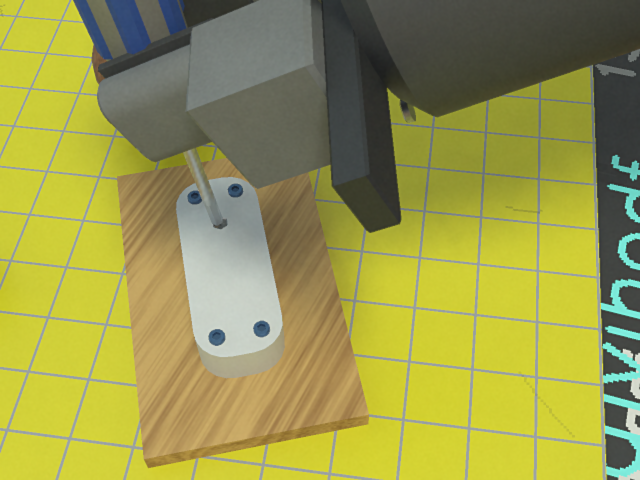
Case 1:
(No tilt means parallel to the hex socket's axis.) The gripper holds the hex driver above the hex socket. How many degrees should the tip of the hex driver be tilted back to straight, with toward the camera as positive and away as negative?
+4°

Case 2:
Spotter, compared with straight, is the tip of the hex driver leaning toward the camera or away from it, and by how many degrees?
Away from the camera, 4°

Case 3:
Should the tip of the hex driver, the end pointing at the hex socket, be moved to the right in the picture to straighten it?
No

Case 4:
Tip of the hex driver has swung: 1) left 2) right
2

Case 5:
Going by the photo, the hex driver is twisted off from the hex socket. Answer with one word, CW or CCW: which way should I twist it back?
CCW
